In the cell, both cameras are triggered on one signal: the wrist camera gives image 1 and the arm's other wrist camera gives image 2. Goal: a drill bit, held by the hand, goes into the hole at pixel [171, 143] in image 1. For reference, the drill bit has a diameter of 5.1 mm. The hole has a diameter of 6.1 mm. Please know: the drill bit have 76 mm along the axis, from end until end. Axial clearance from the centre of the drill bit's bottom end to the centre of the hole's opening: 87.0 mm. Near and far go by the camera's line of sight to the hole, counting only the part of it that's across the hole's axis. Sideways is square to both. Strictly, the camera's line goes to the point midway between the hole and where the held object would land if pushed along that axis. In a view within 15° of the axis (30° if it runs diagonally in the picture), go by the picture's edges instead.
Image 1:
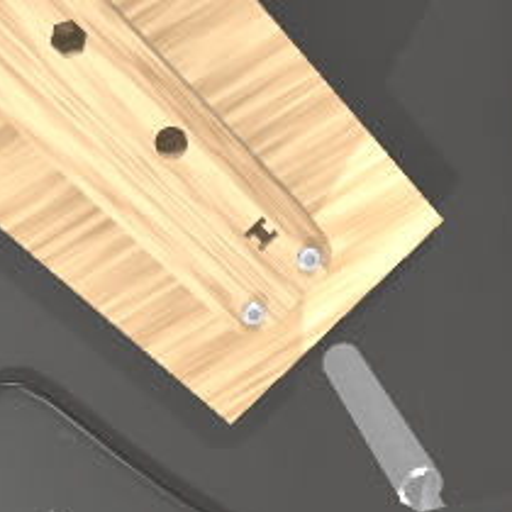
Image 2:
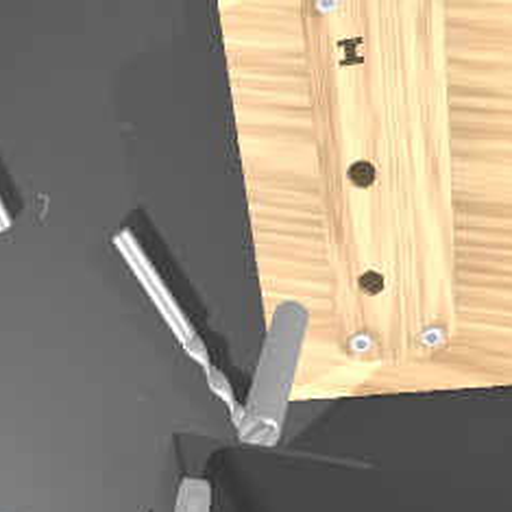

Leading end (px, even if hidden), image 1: (340, 359)
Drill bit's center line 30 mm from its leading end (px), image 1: (410, 471)
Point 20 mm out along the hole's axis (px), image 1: (189, 176)
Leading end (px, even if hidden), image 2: (291, 315)
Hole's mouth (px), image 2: (361, 174)
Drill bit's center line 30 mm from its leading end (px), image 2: (262, 418)
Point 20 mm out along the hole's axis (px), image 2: (354, 208)
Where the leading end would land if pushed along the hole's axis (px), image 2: (341, 134)
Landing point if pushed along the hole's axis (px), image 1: (217, 165)
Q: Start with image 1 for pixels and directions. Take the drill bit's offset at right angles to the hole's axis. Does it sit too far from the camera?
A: Yes.
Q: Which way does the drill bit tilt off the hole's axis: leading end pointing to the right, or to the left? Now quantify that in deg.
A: 0°
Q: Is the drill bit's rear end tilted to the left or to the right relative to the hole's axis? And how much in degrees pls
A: 0°
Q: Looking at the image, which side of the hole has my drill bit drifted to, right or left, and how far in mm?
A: Right, 5.4 mm
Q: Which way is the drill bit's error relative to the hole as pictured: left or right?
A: Right
